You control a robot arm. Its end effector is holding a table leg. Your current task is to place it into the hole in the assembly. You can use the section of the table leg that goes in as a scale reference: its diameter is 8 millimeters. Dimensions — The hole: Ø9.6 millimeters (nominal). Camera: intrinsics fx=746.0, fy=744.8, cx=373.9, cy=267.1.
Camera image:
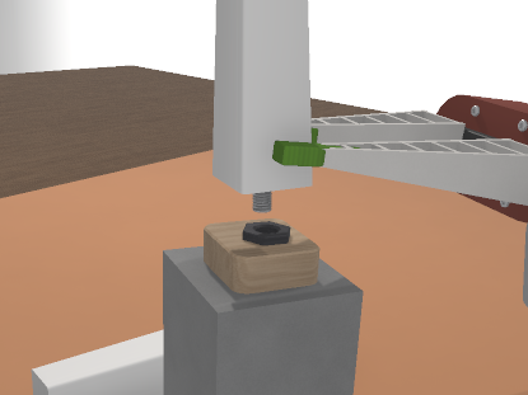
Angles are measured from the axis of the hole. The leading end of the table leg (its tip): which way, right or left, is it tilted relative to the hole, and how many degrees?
Right, 2°
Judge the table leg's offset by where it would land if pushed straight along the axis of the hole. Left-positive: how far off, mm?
2 mm
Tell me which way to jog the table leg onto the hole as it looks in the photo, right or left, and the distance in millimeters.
Right, 2 millimeters
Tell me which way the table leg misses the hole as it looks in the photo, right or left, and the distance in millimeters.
Left, 2 millimeters
